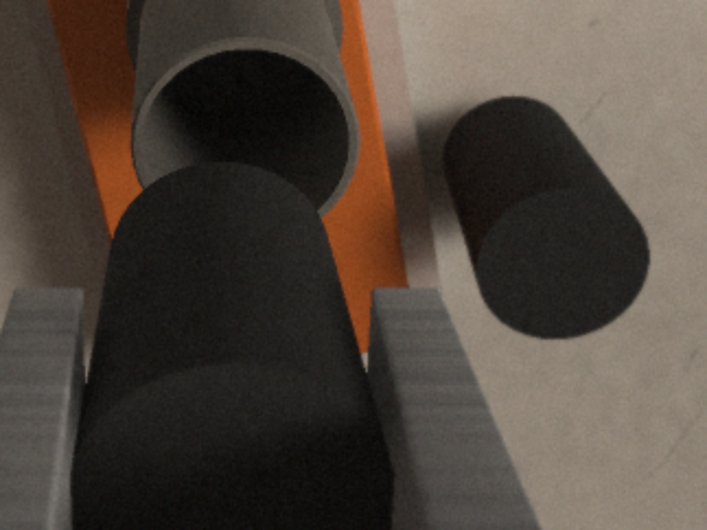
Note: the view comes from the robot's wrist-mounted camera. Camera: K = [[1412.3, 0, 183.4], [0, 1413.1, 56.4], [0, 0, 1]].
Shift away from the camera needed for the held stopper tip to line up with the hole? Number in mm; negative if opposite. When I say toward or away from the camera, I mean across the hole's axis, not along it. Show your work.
Tip at [220, 261], hole at [245, 146]
Gap along the axis ≈ 23.9 mm
Pushed straight in, it lands at [215, 160]
Its miss has a component of 12.0 px farther from the camera
Scale that way ≈ 7.77 px/mm
Offset = 12.0 / 7.77 = 1.5 mm
Answer: -1.5
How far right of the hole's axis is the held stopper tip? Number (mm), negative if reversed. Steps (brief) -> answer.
Tip at [220, 261], hole at [245, 146]
Gap along the axis ≈ 23.9 mm
Pushed straight in, it lands at [215, 160]
Its miss has a component of 31.0 px left
Scale that way ≈ 8.57 px/mm
Offset = 31.0 / 8.57 = 3.6 mm
Answer: -3.6
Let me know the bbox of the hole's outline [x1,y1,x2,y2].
[141, 49, 349, 237]
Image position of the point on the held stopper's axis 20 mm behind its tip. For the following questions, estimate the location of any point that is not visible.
[225, 375]
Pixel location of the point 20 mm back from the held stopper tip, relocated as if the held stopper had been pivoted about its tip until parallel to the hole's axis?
[225, 375]
